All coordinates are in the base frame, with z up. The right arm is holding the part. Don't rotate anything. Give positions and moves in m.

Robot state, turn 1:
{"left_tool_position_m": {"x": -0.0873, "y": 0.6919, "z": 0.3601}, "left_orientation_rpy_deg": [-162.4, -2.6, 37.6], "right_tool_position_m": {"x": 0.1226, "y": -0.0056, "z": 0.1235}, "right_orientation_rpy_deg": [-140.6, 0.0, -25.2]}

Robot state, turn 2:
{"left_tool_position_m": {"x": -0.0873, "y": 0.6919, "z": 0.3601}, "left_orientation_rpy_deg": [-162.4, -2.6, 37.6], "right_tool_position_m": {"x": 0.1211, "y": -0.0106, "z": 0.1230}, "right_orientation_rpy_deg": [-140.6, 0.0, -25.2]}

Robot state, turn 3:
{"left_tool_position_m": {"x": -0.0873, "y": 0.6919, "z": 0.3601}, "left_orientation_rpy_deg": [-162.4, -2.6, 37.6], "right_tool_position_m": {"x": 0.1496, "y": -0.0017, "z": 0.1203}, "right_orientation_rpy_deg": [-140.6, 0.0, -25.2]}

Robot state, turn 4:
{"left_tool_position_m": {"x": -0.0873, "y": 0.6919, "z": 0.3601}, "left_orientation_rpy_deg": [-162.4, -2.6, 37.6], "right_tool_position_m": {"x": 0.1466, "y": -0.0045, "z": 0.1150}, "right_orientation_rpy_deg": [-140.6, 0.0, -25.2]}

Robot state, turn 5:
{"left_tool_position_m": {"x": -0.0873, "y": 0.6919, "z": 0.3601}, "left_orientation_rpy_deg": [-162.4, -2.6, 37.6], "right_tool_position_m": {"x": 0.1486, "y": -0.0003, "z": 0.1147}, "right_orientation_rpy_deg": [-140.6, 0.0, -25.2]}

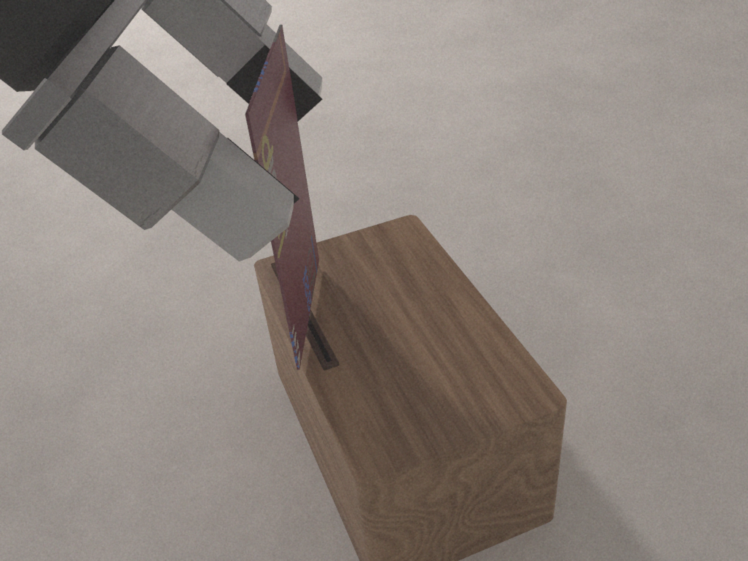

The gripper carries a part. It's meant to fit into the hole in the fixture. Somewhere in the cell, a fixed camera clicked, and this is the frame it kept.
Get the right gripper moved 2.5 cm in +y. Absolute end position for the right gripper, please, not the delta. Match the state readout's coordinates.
{"x": 0.1486, "y": 0.0247, "z": 0.1147}
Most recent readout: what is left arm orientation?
[-162.4, -2.6, 37.6]
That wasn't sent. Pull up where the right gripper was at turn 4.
{"x": 0.1466, "y": -0.0045, "z": 0.1150}
